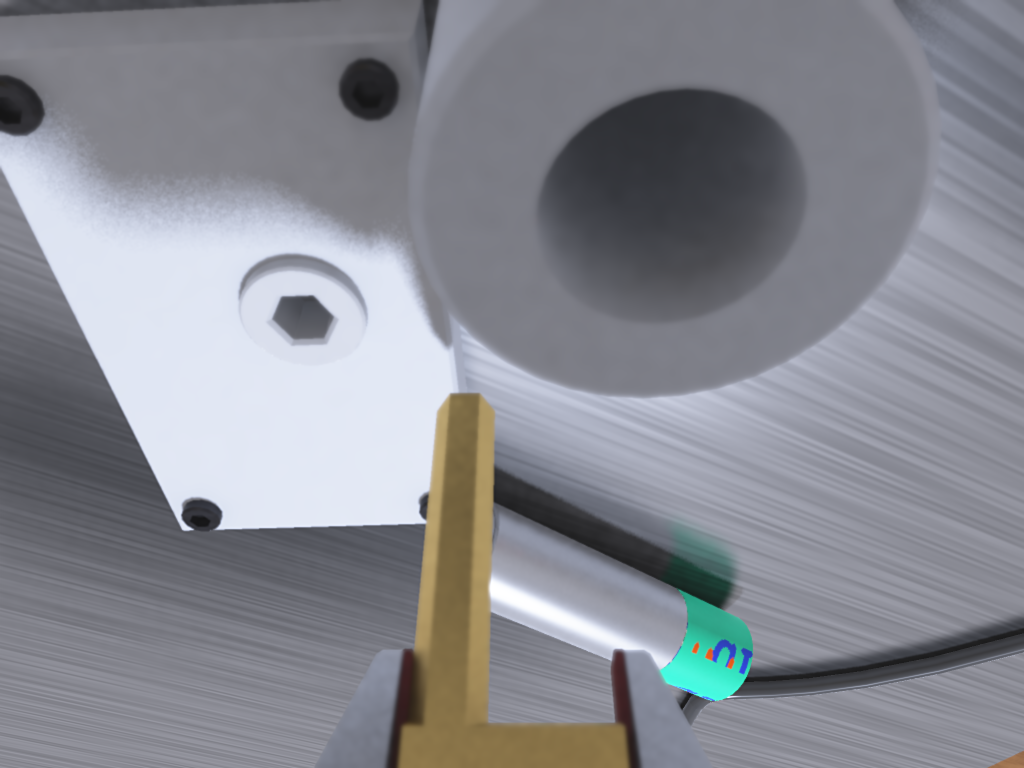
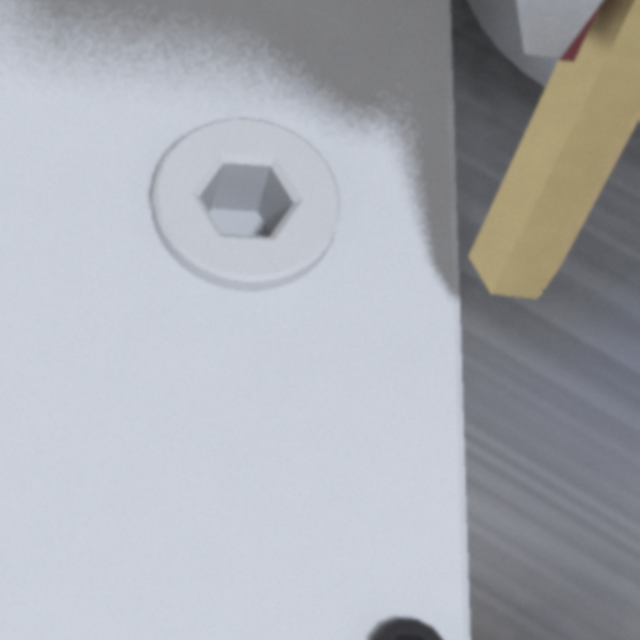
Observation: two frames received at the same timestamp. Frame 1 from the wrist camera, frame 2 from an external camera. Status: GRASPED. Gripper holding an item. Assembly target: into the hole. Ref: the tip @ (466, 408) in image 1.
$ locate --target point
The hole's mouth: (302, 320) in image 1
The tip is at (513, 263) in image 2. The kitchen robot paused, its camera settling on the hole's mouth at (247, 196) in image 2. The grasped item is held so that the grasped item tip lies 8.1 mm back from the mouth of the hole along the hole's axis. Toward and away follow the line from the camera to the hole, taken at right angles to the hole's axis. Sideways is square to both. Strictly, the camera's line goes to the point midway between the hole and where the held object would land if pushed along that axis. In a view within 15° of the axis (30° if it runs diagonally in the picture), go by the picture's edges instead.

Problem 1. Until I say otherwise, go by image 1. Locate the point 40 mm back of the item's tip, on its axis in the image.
(449, 692)
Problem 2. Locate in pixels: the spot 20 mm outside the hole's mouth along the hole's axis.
(270, 428)
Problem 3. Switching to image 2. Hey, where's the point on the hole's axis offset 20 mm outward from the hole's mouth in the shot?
(279, 76)
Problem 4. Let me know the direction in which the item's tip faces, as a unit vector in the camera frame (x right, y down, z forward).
[0.00, 0.45, 0.90]
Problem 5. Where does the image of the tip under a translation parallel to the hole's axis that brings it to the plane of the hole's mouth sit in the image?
(491, 306)
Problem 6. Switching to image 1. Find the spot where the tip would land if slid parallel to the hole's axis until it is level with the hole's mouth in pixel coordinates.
(468, 368)
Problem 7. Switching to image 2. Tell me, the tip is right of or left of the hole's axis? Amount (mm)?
Right, 23 mm
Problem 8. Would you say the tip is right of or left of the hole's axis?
Right
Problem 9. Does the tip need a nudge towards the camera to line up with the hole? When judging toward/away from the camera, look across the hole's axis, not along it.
No
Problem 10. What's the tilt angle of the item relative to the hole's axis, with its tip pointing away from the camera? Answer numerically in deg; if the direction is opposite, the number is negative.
0.0
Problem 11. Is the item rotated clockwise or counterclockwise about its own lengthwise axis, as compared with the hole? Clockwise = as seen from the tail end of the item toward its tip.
Clockwise
